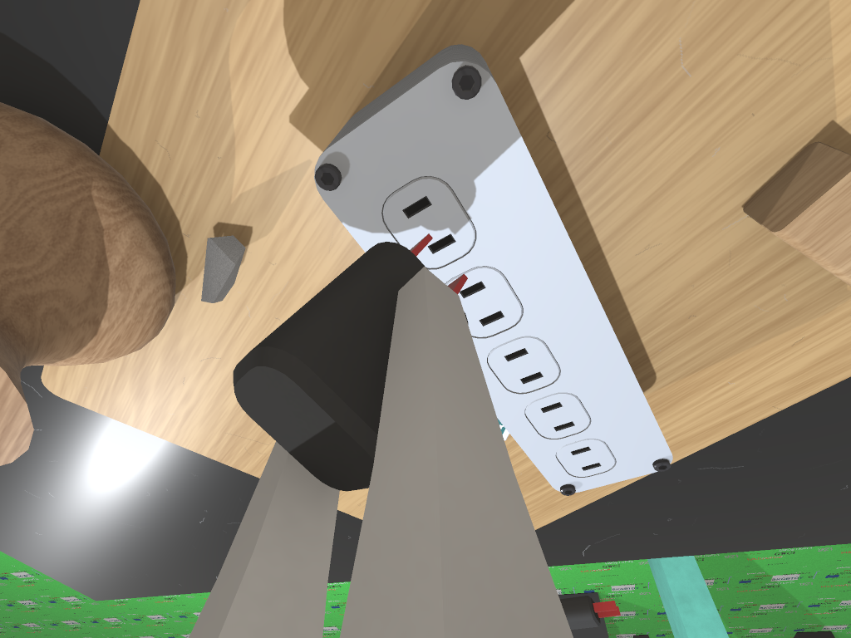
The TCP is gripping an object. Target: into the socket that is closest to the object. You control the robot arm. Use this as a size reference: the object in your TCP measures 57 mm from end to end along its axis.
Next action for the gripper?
Swing the object's rear end 18.4° right and 2.7° away from the camera, pivoting on its tip. Twist it 13.7° clockwise, as seen from its rear end. Move the object 3.3 mm left and 0.9 mm towards the camera. Then push it straight in.
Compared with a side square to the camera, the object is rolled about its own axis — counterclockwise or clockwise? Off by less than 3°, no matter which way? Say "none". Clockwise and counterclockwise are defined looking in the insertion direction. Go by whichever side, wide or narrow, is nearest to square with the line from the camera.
Clockwise
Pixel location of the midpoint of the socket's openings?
(429,226)
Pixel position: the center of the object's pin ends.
(440,262)
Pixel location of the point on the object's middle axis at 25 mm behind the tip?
(398,315)
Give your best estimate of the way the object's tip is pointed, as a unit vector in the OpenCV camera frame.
[0.36, -0.52, 0.77]
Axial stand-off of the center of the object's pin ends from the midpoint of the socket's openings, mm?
17.7 mm
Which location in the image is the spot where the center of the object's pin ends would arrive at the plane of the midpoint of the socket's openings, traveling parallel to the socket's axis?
(441,230)
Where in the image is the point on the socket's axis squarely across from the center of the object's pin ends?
(426,258)
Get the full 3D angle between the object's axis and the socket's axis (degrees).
18.6
